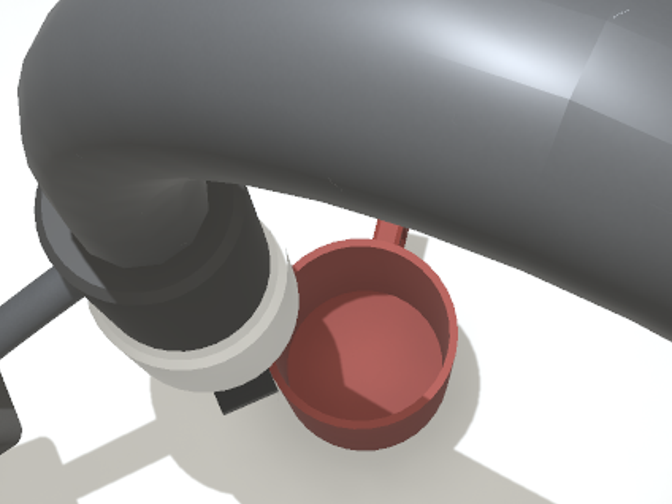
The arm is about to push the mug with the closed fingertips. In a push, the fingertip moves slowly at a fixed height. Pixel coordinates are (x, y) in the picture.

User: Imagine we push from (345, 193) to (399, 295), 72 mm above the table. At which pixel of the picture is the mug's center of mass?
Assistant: (366, 342)

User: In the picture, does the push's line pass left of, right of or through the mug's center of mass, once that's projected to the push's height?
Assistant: Right of it

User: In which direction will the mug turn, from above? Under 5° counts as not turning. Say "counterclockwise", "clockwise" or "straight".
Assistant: clockwise
